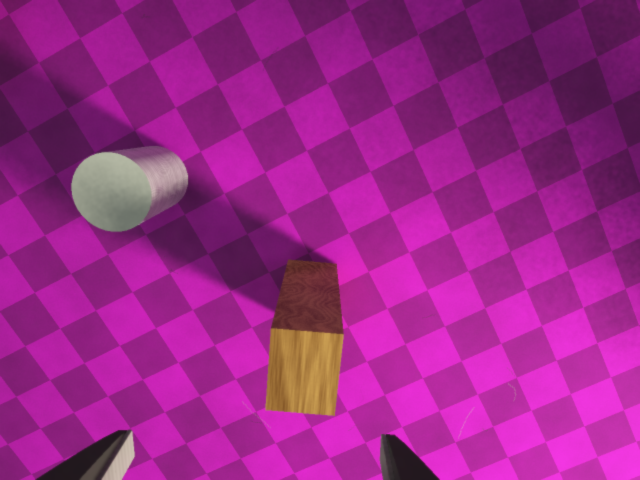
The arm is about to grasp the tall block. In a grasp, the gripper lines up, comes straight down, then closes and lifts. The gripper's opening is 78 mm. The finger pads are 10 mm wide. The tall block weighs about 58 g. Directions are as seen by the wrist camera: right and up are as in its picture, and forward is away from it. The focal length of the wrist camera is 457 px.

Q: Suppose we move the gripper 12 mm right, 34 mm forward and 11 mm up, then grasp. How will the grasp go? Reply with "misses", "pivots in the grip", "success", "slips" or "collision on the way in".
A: misses
